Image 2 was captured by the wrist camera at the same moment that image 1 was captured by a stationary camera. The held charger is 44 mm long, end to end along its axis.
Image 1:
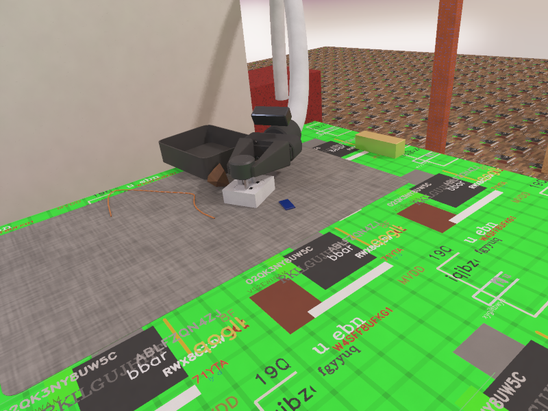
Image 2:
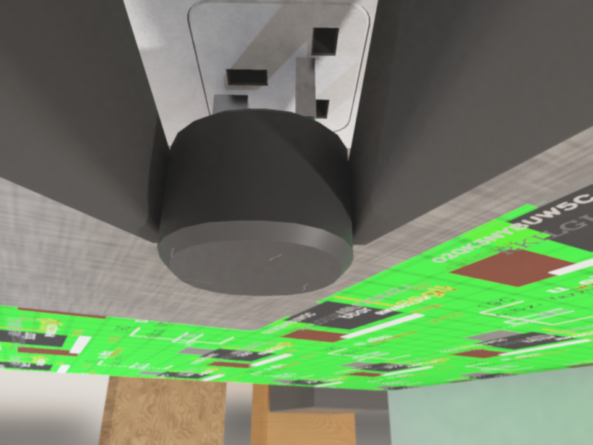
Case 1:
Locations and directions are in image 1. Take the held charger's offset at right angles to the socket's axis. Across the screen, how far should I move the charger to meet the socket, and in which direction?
6.2 mm to the right
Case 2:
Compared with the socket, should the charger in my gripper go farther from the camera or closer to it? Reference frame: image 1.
It should go farther from the camera.
